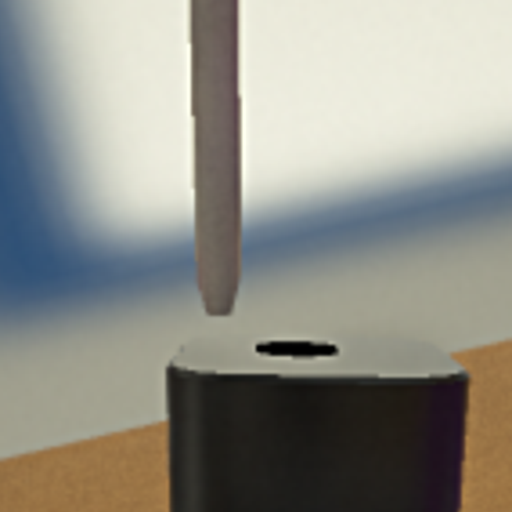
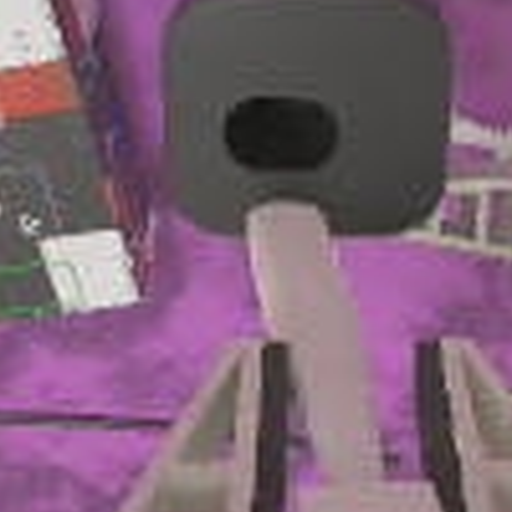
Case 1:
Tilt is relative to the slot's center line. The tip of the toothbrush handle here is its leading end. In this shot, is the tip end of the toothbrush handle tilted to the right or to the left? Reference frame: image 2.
It's tilted to the left.

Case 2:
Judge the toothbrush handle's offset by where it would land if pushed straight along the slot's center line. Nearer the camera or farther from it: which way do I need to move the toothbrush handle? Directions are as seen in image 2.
Nearer the camera.

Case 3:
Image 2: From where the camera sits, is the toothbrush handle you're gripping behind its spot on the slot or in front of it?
Behind

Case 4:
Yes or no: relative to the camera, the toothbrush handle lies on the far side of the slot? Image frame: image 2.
Yes
